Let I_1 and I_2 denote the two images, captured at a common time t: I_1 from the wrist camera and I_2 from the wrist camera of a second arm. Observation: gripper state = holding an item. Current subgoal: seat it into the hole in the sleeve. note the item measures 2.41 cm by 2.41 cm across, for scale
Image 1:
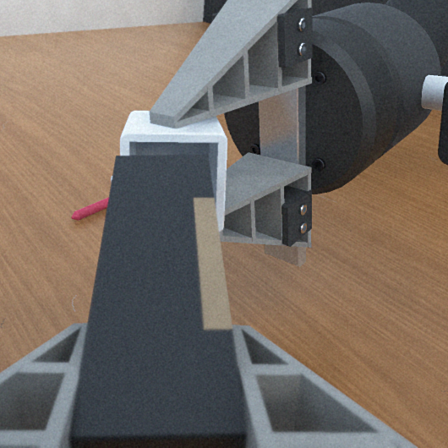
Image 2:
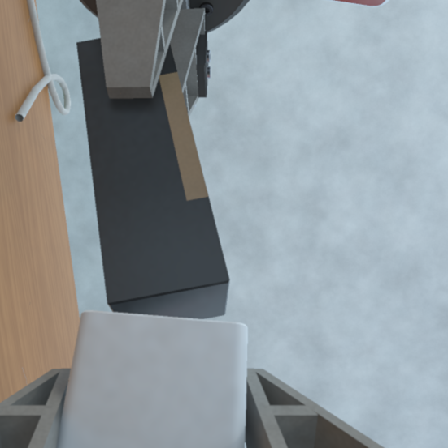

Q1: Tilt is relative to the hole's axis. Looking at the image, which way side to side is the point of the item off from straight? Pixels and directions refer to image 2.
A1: Right
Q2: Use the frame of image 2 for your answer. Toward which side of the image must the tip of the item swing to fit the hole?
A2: Left
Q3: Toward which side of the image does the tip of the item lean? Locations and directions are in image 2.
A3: Right
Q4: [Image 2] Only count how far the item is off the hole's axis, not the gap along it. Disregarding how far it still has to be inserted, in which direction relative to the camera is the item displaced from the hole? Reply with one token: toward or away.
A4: away
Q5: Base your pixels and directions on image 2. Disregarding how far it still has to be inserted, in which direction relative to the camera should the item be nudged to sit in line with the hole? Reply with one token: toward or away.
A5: toward
